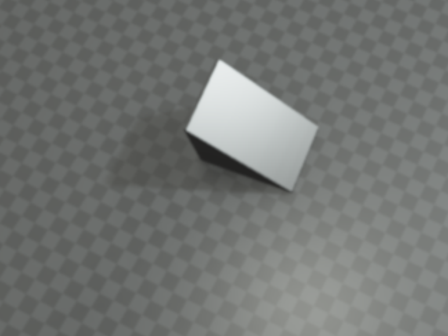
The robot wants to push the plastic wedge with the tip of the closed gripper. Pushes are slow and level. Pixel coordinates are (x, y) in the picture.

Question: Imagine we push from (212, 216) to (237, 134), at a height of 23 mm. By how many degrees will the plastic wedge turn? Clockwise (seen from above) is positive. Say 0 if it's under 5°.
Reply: 0
